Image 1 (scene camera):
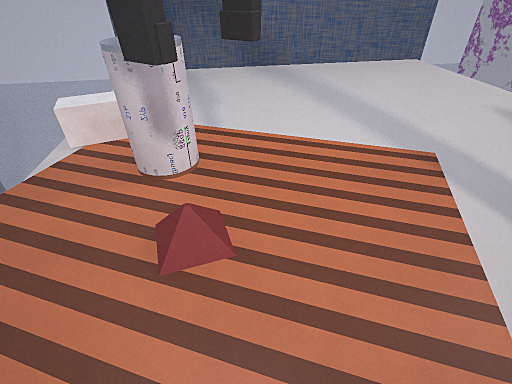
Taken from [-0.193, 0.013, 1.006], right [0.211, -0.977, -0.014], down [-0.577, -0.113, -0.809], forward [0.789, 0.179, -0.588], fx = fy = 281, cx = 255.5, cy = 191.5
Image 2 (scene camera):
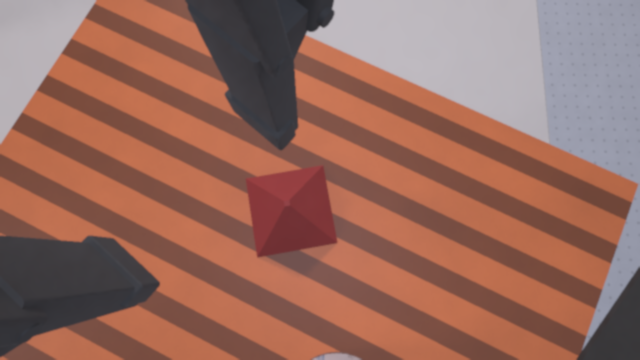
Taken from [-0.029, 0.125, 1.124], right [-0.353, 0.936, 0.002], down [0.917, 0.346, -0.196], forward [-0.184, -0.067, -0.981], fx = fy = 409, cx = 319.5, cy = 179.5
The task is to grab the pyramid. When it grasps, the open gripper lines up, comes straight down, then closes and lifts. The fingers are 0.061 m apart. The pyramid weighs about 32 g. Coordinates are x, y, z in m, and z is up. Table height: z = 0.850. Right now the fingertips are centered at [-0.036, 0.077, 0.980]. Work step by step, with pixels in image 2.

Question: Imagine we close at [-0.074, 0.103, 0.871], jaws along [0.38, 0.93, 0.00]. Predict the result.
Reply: Open fingertips: [277, 149] and [348, 213]
Their height above the table: 0.021 m
Way in: clear.
The fingers overlap it by 0.005 m from their tips.
They meet a corner or a slope.
That's too steep for friction to hold.
Answer: It slips out of the fingers as they lift.
